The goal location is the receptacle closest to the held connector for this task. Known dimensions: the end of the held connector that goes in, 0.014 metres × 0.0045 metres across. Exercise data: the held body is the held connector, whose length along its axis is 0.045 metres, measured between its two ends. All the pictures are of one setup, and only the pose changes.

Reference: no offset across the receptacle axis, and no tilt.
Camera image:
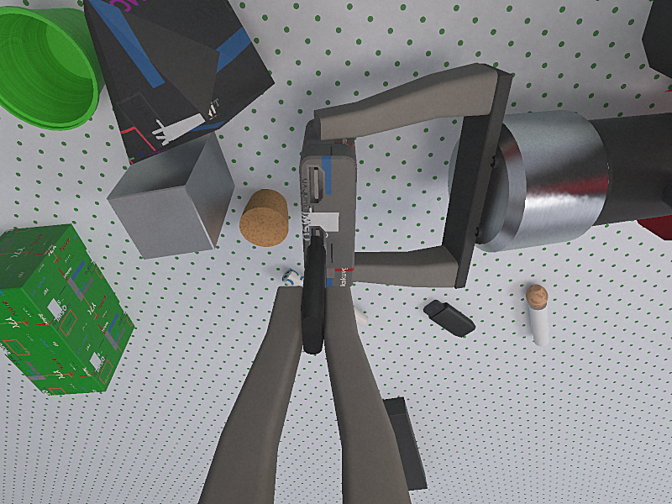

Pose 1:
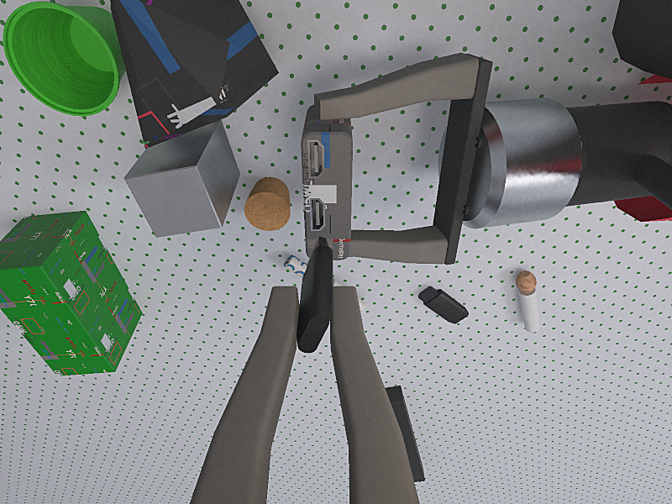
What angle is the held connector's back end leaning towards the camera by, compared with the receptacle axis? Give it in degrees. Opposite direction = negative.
0
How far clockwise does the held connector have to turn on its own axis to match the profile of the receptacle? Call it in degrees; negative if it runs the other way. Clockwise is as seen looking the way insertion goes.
-22
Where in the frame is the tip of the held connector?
(318, 251)
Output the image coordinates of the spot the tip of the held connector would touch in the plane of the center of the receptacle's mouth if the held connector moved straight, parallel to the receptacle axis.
(320, 219)
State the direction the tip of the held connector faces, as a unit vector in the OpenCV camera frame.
[0.01, -0.56, 0.83]
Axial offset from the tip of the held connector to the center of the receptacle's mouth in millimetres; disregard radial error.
25.9 mm

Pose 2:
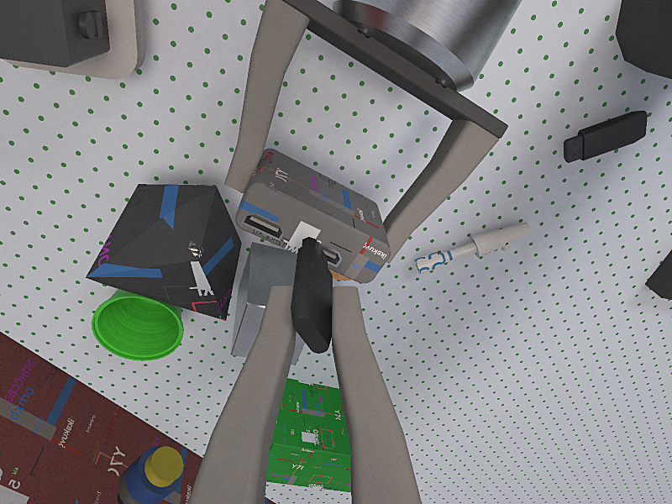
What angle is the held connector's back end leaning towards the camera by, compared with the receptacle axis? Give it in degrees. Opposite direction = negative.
-4
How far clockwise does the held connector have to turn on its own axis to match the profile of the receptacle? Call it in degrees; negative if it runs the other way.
-34
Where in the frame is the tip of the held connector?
(316, 250)
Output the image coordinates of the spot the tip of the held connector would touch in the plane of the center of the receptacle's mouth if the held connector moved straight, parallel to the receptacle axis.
(316, 249)
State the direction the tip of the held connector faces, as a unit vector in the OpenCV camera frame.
[0.01, -0.58, 0.81]
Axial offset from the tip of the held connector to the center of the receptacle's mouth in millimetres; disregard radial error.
0.6 mm

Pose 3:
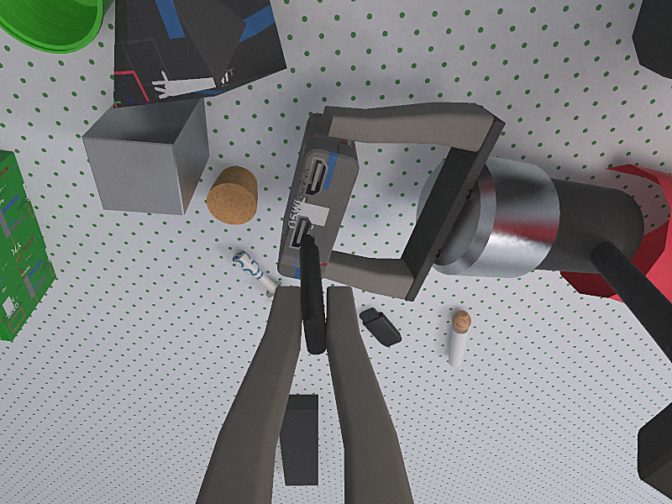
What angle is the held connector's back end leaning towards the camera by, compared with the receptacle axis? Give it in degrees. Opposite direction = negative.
-1
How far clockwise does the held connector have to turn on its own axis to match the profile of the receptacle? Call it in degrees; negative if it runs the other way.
19
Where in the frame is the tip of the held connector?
(309, 249)
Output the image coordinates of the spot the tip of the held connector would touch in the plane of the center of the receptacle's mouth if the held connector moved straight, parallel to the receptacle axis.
(310, 233)
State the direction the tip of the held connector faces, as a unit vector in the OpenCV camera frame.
[-0.08, -0.60, 0.79]
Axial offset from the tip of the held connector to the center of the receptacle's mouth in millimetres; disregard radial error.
11.1 mm

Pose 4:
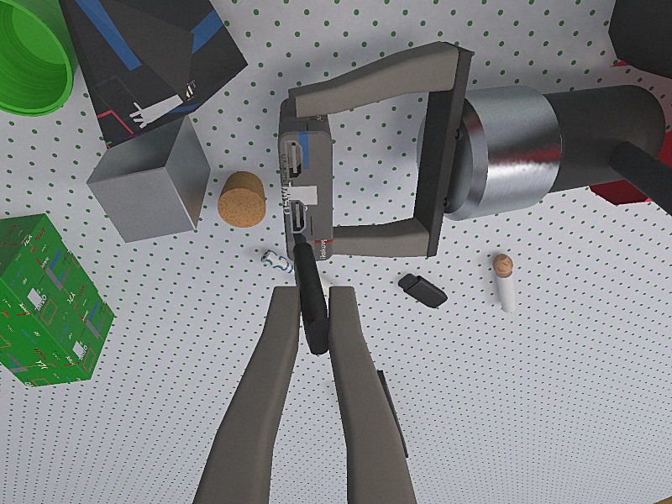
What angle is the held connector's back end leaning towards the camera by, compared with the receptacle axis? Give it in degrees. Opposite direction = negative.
-2
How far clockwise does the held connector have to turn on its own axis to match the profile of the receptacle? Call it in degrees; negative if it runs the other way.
0
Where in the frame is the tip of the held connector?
(299, 247)
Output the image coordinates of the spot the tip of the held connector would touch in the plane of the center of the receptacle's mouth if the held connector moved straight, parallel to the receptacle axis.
(299, 219)
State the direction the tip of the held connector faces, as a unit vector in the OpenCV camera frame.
[-0.19, -0.62, 0.76]
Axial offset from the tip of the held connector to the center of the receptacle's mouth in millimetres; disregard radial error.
19.8 mm

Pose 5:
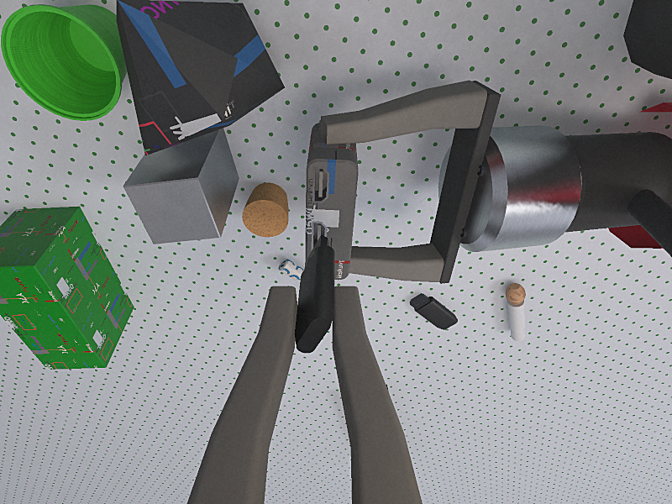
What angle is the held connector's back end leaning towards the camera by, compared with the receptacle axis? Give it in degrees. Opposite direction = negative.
1
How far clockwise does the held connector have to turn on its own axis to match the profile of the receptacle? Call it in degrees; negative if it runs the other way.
-24
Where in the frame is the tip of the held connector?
(318, 250)
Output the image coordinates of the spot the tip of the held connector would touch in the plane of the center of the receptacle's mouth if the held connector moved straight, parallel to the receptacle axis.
(320, 221)
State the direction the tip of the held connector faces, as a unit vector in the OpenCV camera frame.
[0.01, -0.58, 0.81]
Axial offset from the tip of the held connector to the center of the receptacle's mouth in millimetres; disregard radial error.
21.0 mm

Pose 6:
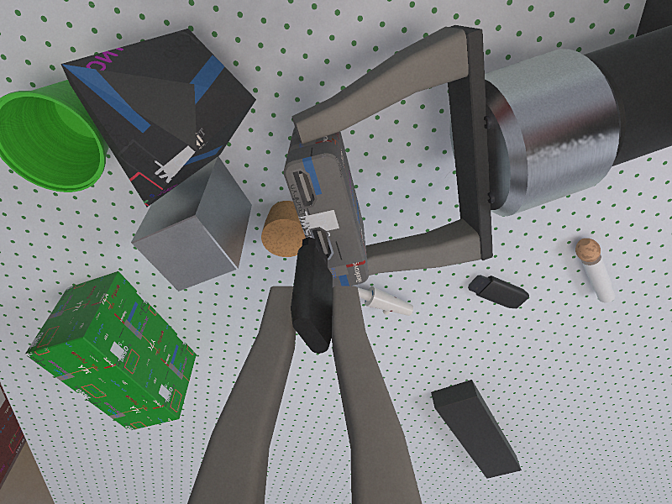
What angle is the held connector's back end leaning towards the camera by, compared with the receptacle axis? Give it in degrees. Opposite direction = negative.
0
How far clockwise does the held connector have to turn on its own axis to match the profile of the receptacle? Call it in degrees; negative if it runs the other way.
12
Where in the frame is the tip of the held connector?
(316, 250)
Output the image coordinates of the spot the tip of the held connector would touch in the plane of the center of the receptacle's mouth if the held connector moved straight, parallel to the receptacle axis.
(317, 241)
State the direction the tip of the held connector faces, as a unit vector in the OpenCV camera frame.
[0.01, -0.58, 0.81]
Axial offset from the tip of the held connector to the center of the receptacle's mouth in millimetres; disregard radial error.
6.0 mm

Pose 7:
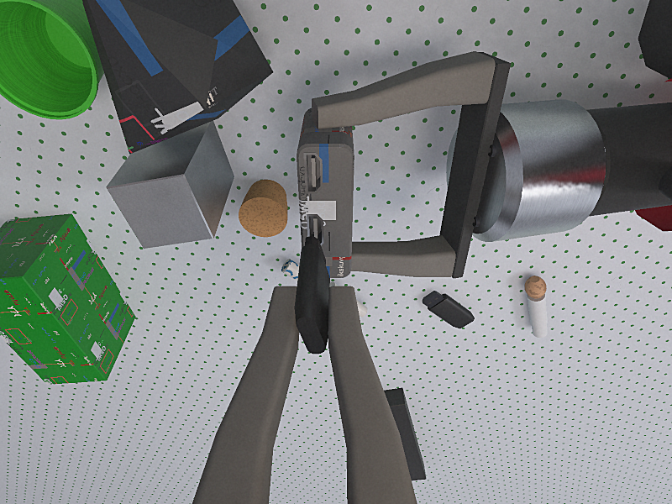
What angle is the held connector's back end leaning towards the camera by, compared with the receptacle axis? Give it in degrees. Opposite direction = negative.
1
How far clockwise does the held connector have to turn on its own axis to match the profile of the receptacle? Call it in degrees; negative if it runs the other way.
15
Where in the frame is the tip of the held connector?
(316, 250)
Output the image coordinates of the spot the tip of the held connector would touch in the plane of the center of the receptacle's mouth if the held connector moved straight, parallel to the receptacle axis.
(317, 238)
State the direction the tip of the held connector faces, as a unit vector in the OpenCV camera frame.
[0.01, -0.58, 0.81]
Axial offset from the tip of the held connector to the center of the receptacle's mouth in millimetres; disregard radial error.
8.5 mm
